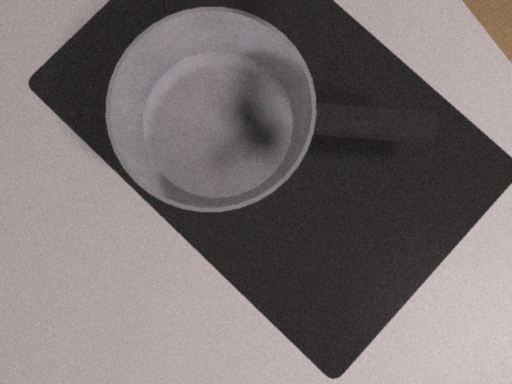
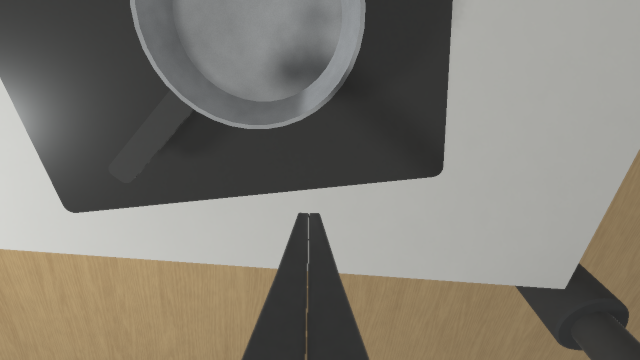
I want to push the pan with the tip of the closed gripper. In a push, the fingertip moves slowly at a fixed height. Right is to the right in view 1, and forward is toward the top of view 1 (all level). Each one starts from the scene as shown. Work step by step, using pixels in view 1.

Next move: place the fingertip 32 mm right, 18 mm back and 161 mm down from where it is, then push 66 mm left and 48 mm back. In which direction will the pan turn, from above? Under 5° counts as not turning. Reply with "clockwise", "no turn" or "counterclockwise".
Center of mass: [222, 119]
Path: [291, 36] to [214, 90]
Looking along the push, its line passes 20 mm right of the center of mass.
Pushing on the right turns it counterclockwise.
Answer: counterclockwise

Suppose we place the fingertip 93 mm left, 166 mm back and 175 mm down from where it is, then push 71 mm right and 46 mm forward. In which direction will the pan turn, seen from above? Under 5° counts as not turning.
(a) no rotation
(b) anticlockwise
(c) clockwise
Center of mass: [222, 119]
Path: [148, 207] to [229, 155]
Looking along the push, its line passes 31 mm right of the center of mass.
Pushing on the right turns it counterclockwise.
Answer: b

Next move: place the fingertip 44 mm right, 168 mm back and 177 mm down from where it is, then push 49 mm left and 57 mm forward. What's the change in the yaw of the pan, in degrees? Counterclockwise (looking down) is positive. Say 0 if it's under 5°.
Center of mass: [222, 119]
Path: [304, 209] to [248, 145]
Looking along the push, its line passes 3 mm right of the center of mass.
That leaves almost no lever to turn it.
Answer: 0

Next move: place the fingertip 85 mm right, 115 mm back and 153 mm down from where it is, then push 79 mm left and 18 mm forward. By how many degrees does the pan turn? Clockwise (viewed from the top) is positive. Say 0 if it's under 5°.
Center of mass: [222, 119]
Path: [358, 144] to [262, 122]
Looking along the push, its line passes 1 mm left of the center of mass.
That leaves almost no lever to turn it.
Answer: 0

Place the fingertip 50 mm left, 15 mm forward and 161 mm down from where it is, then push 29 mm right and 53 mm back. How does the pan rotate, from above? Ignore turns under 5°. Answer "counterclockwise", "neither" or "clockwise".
Center of mass: [222, 119]
Path: [197, 0] to [229, 58]
Looking along the push, its line passes 29 mm left of the center of mass.
Pushing on the left turns it clockwise.
Answer: clockwise
